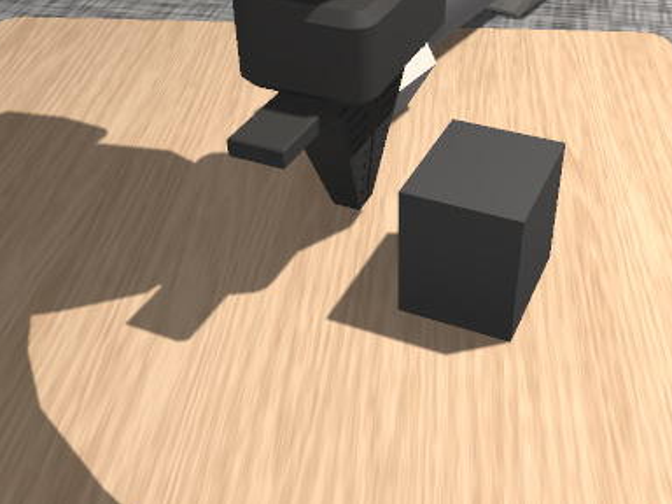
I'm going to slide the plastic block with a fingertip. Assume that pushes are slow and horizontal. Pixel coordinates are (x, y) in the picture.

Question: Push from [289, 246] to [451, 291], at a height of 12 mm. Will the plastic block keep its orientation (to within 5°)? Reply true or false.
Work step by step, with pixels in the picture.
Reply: In the picture, it goes mostly right.
The center of mass is at [480, 227]. Projected to the push's height, it's at [478, 252].
The push's line passes below the center of mass.
Pushing right, below the center of mass, turns it counterclockwise.
Answer: false
